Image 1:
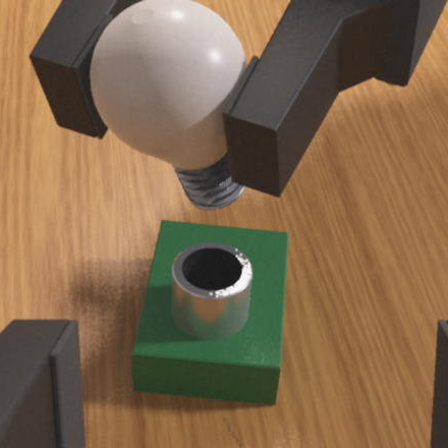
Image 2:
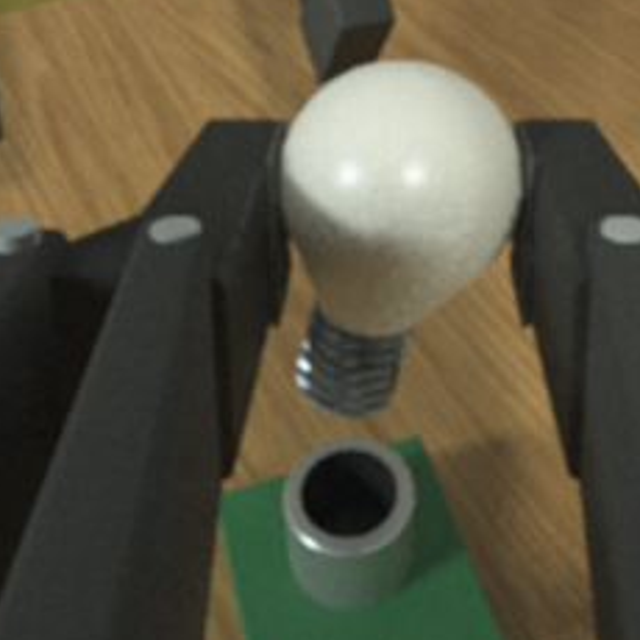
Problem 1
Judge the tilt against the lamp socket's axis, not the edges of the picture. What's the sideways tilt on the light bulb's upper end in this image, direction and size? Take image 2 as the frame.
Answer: Right, 15°

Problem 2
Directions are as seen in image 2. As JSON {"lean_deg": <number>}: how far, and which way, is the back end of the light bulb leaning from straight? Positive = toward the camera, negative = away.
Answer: {"lean_deg": -14}

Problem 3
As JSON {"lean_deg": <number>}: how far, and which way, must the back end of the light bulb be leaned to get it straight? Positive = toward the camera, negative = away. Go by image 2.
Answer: {"lean_deg": 14}

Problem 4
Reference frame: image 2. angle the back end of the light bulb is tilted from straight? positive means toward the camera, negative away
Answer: -14°
